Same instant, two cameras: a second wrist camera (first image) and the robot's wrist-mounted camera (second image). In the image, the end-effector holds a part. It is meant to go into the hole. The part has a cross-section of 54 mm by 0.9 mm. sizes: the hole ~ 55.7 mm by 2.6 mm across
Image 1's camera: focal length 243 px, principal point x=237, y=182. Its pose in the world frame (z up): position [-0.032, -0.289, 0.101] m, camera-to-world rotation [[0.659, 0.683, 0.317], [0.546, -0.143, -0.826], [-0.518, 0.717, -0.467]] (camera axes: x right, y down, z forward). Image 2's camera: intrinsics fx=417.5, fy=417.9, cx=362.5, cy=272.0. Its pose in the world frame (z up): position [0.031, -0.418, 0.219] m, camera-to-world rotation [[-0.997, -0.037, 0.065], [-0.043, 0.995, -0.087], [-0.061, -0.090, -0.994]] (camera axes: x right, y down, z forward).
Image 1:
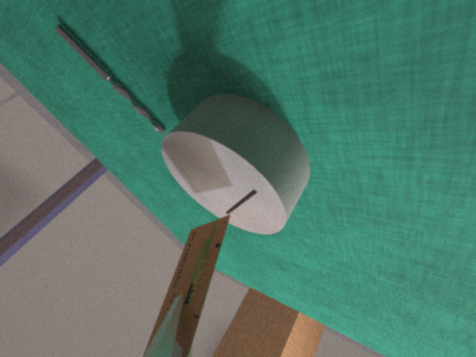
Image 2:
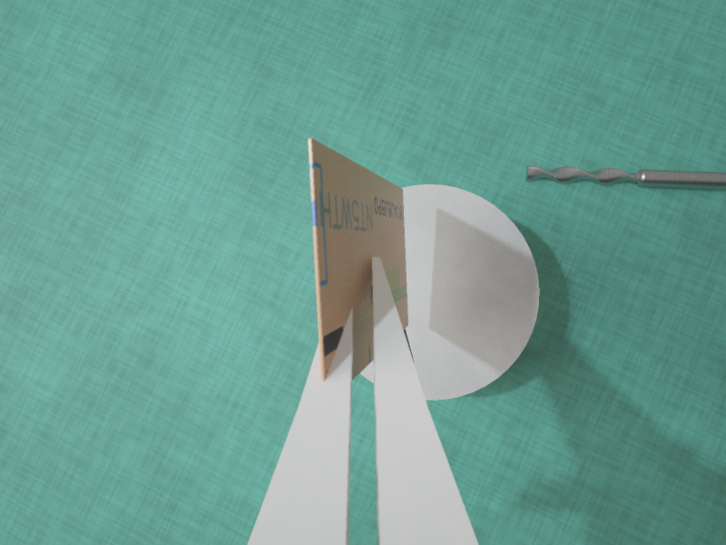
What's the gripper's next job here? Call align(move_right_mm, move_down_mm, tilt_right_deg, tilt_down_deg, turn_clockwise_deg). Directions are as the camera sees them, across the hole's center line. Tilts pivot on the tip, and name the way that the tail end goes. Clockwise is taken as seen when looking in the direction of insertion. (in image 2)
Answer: align(-3.7, 16.7, 14, -9, -14)

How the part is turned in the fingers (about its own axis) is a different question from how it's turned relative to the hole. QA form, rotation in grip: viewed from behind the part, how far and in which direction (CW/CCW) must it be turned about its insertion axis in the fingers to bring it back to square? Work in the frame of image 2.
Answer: 2.9° CW

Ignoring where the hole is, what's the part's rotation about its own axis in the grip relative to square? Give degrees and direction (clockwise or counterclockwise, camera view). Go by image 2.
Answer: 2.9° counterclockwise
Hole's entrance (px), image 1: x=238, y=203
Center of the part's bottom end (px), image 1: x=208, y=223
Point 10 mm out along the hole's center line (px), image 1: x=230, y=215
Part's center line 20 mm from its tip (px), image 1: x=198, y=251
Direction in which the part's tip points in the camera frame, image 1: [0.25, -0.82, 0.51]
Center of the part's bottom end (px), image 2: x=404, y=257
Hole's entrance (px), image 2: x=395, y=301
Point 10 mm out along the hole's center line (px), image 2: x=395, y=300
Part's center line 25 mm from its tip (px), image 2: x=389, y=260
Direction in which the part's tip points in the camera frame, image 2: [0.30, -0.07, 0.95]
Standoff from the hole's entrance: 0.018 m
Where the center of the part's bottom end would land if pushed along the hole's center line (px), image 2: x=403, y=262
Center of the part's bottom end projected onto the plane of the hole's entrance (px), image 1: x=222, y=202
